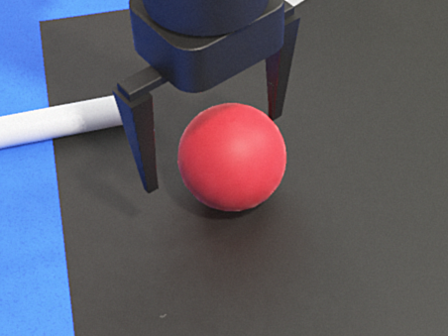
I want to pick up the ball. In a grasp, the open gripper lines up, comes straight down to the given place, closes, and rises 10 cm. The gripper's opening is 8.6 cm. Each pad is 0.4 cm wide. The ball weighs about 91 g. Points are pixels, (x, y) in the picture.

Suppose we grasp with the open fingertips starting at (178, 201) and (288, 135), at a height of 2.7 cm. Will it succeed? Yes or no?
Yes
